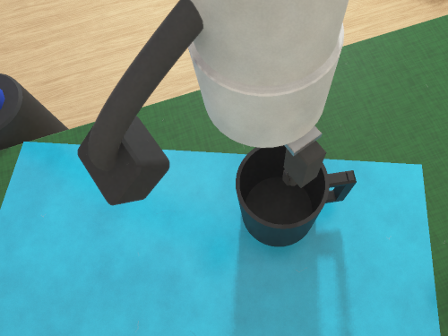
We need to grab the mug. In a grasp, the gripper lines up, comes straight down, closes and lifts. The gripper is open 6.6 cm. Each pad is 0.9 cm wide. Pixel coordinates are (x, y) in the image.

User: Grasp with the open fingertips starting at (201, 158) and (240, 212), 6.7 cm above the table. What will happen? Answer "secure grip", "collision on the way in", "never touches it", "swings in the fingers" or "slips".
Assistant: collision on the way in
